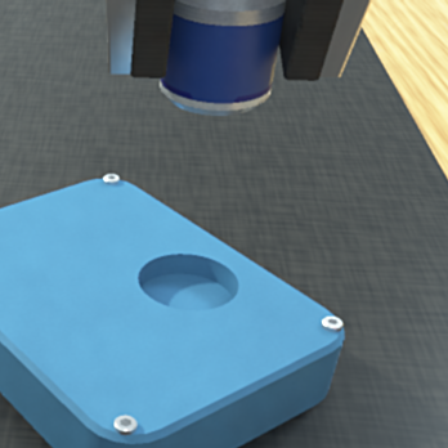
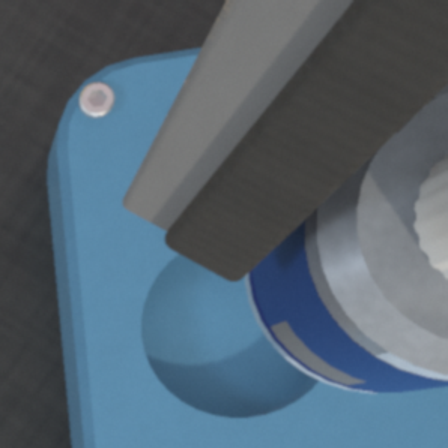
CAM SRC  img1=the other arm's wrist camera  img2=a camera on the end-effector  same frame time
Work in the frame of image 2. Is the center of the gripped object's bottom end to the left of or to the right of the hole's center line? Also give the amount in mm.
right, 0.1 mm
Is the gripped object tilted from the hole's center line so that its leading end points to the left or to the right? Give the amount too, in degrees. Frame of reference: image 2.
left, 0.9°
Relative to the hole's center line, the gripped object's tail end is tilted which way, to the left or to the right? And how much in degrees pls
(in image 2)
right, 0.9°
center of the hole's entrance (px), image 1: [188, 280]
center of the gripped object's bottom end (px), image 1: [213, 96]
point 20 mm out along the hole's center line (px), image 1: [198, 208]
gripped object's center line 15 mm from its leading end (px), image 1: [222, 23]
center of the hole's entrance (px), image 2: [239, 325]
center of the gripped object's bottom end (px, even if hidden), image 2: [373, 268]
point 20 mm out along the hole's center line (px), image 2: [284, 305]
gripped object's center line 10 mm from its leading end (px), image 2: [422, 248]
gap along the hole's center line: 46.3 mm
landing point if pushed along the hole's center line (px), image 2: [240, 325]
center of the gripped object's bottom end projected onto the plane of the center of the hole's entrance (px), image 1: [187, 280]
